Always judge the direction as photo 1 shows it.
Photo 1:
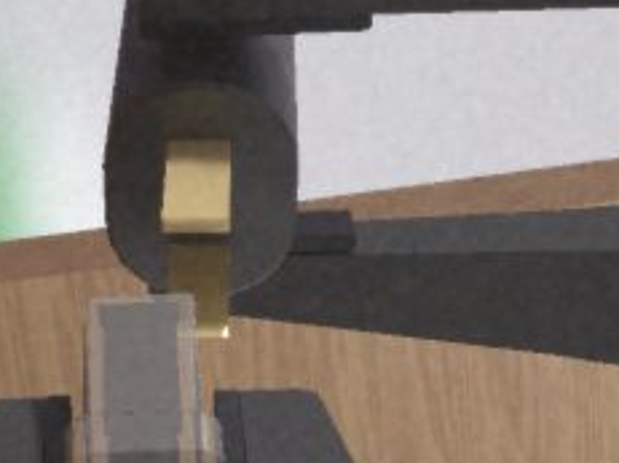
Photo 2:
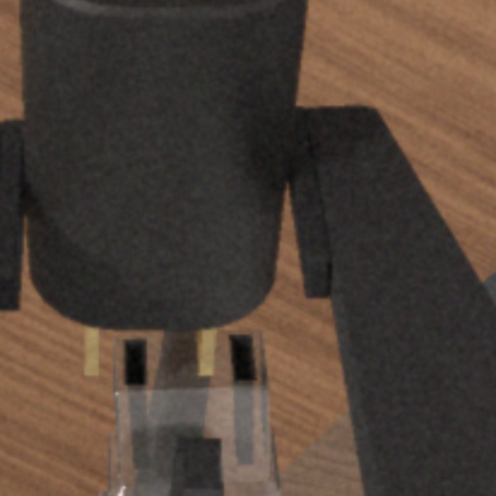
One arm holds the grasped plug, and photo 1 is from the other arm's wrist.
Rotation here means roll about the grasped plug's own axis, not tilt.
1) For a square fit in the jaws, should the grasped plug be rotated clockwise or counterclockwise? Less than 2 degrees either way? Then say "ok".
ok
